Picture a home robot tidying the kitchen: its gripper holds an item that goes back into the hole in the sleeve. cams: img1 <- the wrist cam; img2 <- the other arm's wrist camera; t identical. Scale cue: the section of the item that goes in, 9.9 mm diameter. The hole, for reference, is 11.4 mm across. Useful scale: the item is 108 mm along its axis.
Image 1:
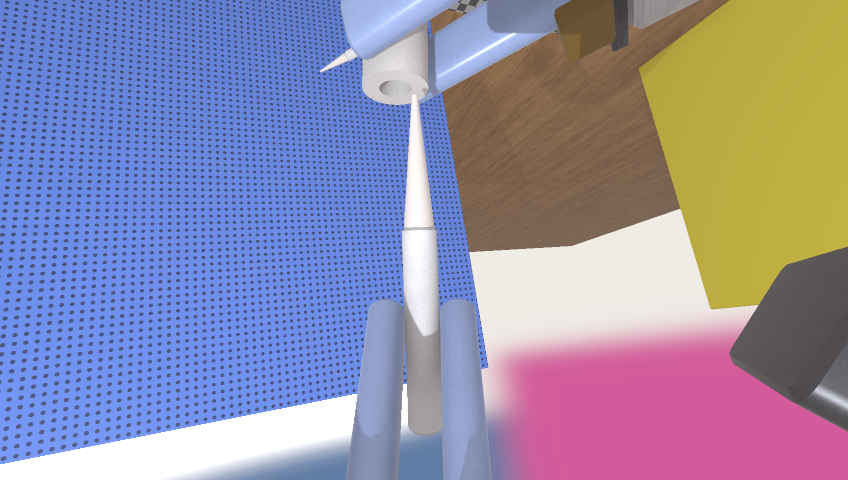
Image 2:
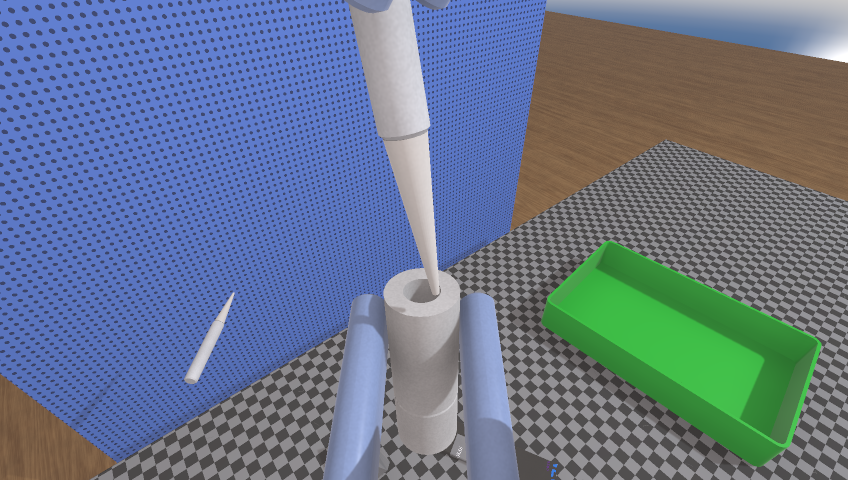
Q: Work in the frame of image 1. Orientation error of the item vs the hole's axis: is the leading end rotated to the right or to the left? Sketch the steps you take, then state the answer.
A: Leading end at (414, 95)
50 mm back along its center line: (419, 250)
If it were straight, that would be at (416, 249)
The difference has a component of 4.5 px to the right
At about 3.18 px/mm, that's 4.5 / 3.18 = 1.4 mm
Its tail end leans asin(1.4 / 50) = 2° that way, so its leading end points to the left
=> left

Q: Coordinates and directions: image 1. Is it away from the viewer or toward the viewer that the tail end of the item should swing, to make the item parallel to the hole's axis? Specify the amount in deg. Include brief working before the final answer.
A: If it were straight, the item would be seen about 62° from end-on
It's seen about 70° from end-on
Its tail end leans 70 - 62 = 8° away from the viewer, so its leading end points toward the viewer
=> 8° toward

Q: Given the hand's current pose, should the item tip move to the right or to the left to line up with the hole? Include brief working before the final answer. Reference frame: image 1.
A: Leading end at (414, 95), hole at (395, 88)
Gap along the axis ≈ 7.1 mm
Pushed straight in, it lands at (414, 75)
Its miss has a component of 19.1 px to the right
Scale that way ≈ 2.98 px/mm
Offset = 19.1 / 2.98 = 6.4 mm
=> left

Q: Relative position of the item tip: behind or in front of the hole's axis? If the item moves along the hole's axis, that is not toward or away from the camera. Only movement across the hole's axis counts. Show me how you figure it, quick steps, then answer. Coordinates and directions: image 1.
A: Image 1: leading end at (414, 95), hole at (395, 88)
Image 2: leading end at (435, 293), hole at (421, 290)
Let g be the gap along the axis, d the offset away from image 1's camera, and s the offset to the right in image 1
s ≈ 6.4 mm
In image 1 it looks 1.8 mm out along the axis: 0.87 g + 0.49 d - 0.01 s = 1.8
In image 2 it looks 3.7 mm across the axis (right is positive): -0.83 d - 0.55 s = 3.7
Solving: g = 7.0 mm, d = -8.7 mm
=> in front

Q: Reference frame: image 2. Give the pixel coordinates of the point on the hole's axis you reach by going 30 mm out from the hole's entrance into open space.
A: (418, 198)

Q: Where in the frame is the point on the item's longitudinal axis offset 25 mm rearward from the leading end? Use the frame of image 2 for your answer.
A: (419, 207)

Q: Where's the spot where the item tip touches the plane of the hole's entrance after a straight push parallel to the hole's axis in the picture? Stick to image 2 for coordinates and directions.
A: (436, 313)
